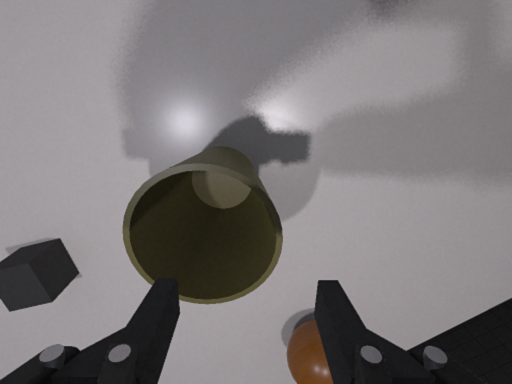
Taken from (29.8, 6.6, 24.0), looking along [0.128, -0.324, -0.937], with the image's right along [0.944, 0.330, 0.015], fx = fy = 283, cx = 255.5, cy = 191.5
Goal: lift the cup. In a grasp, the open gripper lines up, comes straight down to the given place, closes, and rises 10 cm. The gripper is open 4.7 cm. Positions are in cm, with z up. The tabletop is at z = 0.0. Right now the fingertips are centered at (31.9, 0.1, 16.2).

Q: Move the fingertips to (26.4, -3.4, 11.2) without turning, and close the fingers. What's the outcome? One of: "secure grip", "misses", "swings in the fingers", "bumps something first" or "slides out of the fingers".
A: misses

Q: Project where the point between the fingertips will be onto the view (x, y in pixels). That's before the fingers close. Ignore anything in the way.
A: (126, 255)

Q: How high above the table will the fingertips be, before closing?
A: 11.2 cm

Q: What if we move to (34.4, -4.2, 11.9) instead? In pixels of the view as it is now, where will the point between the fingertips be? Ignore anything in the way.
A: (266, 316)

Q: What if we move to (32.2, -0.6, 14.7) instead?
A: (249, 287)

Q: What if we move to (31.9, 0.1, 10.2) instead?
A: (248, 220)

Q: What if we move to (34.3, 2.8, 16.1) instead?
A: (341, 251)

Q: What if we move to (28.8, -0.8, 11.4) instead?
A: (183, 229)

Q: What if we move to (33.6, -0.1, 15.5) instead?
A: (288, 300)

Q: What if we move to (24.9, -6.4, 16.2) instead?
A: (20, 380)

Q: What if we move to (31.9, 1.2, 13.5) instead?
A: (256, 233)
